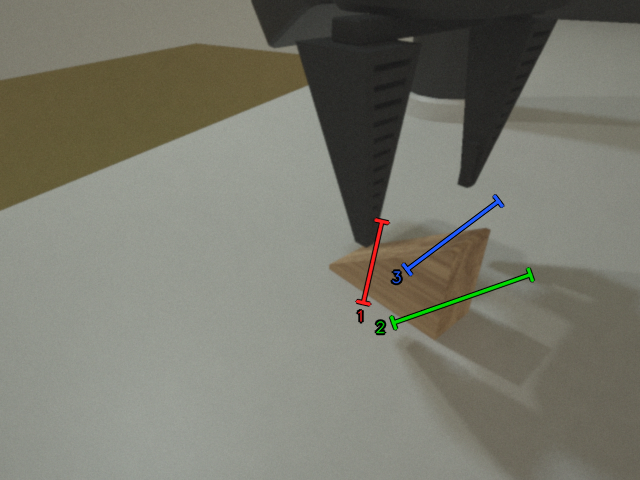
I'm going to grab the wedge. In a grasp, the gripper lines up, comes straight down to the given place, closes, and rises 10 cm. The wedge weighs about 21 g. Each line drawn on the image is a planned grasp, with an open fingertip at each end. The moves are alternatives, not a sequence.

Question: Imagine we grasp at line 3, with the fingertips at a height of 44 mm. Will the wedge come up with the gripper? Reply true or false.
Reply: false

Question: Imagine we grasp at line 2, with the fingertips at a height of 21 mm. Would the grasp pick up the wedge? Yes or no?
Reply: No

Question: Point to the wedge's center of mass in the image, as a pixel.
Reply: [413, 273]
